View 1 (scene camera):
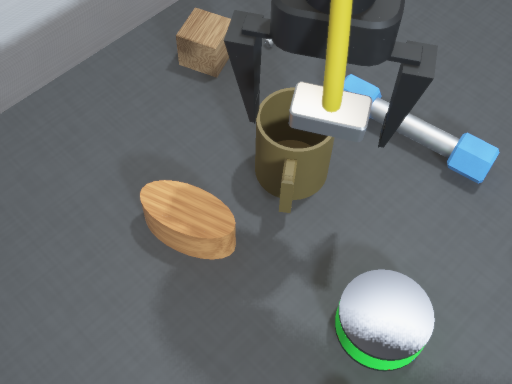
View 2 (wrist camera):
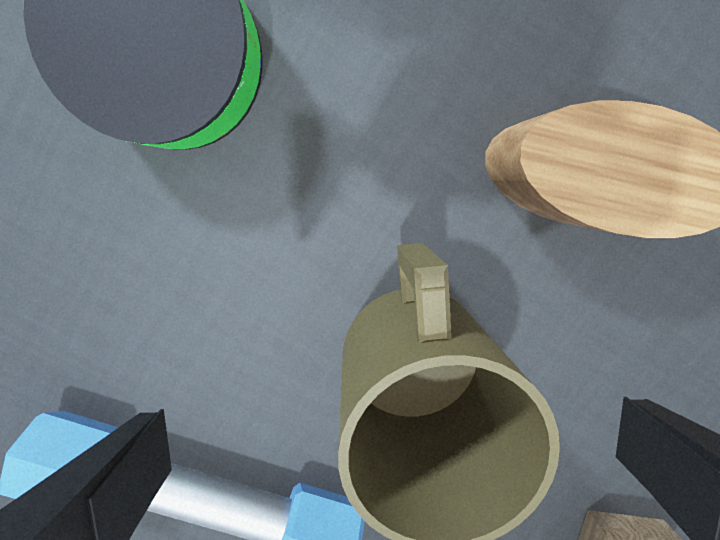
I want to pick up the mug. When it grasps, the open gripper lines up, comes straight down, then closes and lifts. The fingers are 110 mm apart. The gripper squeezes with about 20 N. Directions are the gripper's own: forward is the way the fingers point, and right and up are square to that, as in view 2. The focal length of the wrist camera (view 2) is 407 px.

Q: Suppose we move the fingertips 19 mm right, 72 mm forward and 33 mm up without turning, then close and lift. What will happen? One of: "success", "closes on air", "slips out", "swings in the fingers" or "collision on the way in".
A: success

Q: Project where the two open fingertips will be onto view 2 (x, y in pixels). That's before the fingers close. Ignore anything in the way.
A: [286, 251] and [559, 246]
